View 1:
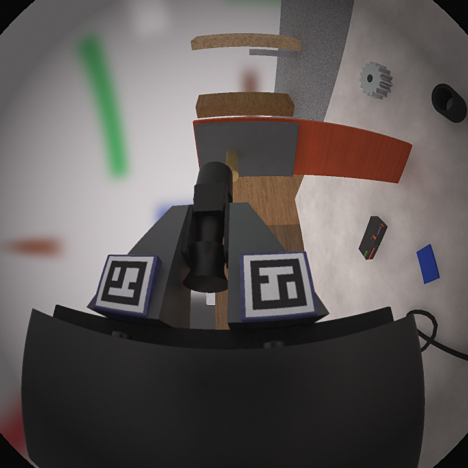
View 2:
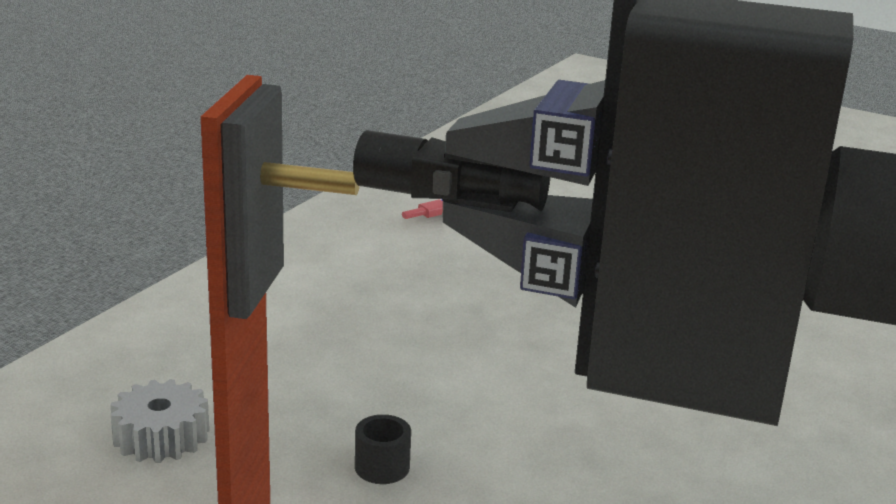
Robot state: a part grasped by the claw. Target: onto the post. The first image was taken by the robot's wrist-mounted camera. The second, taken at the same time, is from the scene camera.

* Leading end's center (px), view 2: [362, 158]
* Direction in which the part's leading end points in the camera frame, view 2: [-0.95, -0.17, 0.25]
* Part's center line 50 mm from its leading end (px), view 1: [207, 266]

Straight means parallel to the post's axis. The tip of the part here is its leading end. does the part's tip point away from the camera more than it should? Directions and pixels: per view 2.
yes

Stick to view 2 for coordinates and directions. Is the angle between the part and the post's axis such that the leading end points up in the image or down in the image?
Up

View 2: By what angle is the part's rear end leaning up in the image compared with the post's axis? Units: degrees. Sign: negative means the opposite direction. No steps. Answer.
-3
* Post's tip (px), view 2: [357, 183]

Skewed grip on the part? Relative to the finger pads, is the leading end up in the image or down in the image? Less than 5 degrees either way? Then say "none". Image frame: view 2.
none

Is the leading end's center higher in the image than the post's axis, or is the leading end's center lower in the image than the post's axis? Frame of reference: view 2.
Higher

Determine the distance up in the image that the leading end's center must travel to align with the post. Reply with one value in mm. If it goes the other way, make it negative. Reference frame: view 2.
-8.0
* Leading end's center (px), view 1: [215, 175]
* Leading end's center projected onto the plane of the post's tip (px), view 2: [359, 157]

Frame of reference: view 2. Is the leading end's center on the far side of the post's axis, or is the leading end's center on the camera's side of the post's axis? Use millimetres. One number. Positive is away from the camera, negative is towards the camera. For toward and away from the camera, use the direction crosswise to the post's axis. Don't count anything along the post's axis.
-1.8

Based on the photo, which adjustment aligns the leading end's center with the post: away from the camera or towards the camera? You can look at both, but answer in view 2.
Away
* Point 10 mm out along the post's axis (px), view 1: [231, 186]
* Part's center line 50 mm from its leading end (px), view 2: [522, 182]
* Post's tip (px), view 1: [231, 176]
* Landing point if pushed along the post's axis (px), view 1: [215, 174]
